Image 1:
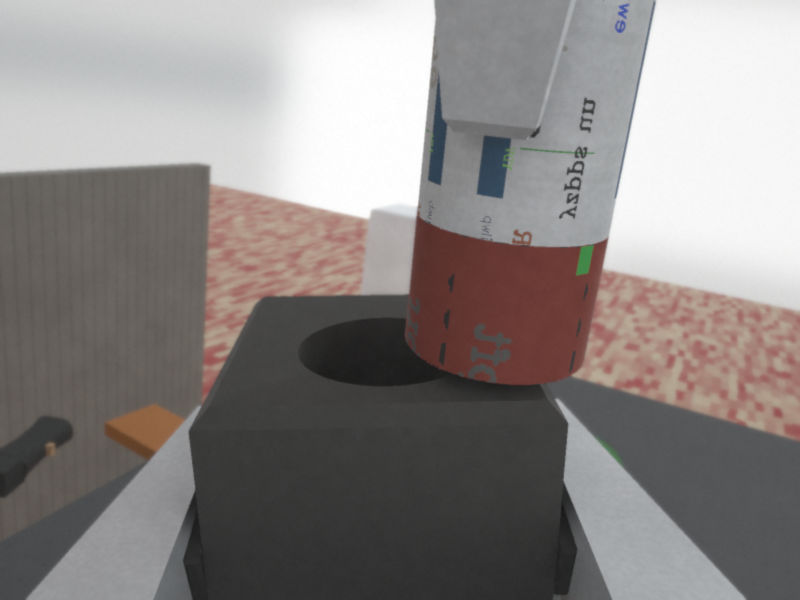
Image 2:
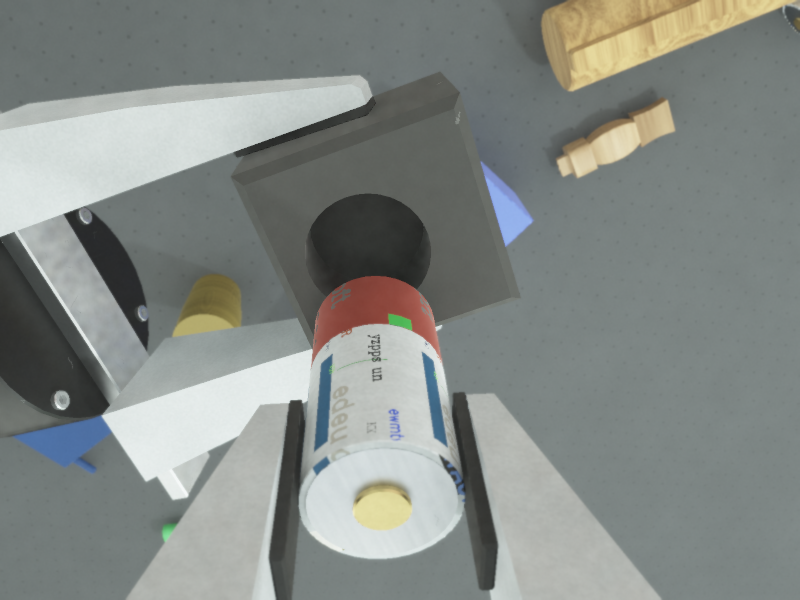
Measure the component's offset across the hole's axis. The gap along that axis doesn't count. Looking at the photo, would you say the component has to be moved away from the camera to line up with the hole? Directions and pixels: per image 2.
No

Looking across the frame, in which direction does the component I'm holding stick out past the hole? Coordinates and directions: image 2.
To the right.

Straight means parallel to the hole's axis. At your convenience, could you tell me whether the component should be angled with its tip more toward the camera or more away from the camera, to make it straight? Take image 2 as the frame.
Away
